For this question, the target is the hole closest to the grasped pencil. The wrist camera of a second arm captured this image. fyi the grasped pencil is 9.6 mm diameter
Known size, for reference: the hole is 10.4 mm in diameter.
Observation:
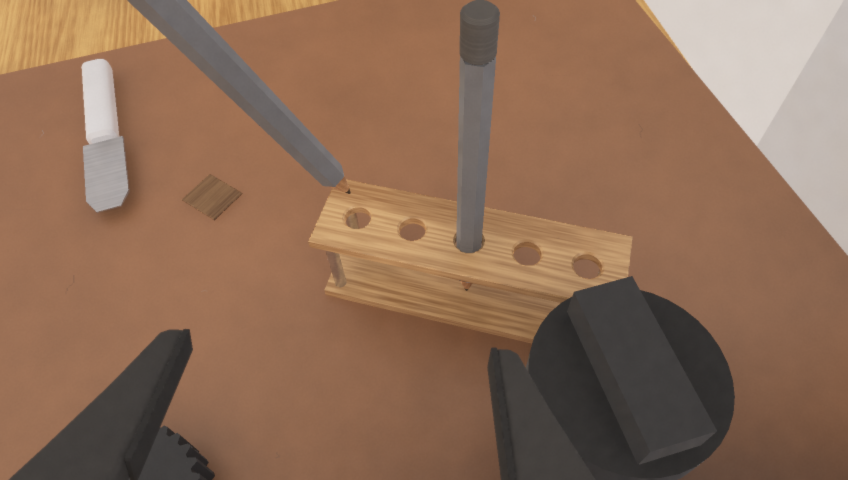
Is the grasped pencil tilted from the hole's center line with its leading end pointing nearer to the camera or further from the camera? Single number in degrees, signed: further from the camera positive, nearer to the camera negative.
6

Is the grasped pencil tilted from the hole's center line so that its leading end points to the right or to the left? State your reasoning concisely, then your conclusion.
Leading end at (349, 193)
50 mm back along its center line: (275, 118)
If it were straight, that would be at (327, 88)
The difference has a component of 57.0 px to the left
At about 3.43 px/mm, that's 57.0 / 3.43 = 16.6 mm
Its tail end leans asin(16.6 / 50) = 19° that way, so its leading end points to the right
So: Right

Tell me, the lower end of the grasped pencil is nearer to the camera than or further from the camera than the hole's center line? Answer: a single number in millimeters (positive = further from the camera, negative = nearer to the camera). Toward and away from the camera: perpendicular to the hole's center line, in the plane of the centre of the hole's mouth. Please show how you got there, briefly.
Leading end at (349, 193), hole at (357, 216)
Gap along the axis ≈ 16.8 mm
Pushed straight in, it lands at (355, 220)
Its miss has a component of 2.7 px nearer to the camera
Scale that way ≈ 2.09 px/mm
Offset = 2.7 / 2.09 = 1.3 mm
So: -1.3
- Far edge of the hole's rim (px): (355, 206)
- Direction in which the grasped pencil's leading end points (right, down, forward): [0.33, 0.37, 0.87]
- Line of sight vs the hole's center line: 37 degrees
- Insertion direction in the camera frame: [0.03, 0.56, 0.83]
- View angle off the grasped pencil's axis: 37 degrees
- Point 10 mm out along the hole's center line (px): (354, 201)
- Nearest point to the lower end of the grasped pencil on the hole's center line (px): (351, 189)
